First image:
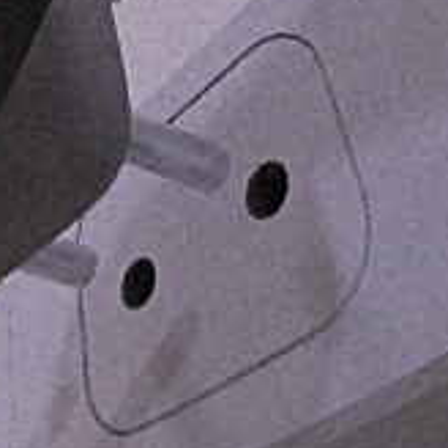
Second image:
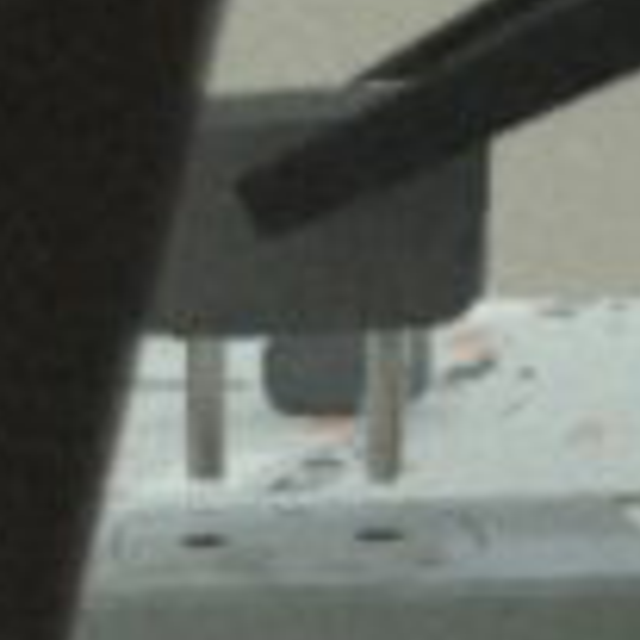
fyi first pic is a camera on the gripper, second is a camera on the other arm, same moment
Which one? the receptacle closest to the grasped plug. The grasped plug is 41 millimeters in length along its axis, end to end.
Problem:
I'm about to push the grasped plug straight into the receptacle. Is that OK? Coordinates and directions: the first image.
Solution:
Yes. It's lined up and straight, so push it straight in.
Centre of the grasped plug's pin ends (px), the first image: (148, 223)
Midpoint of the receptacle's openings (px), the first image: (199, 240)
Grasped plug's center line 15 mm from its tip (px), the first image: (21, 180)
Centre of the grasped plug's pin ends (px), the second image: (294, 476)
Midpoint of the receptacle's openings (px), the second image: (292, 538)
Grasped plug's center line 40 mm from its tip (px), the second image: (301, 96)
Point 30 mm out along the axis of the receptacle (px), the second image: (296, 262)
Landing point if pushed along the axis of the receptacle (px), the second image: (293, 538)
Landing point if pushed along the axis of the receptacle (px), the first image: (200, 241)
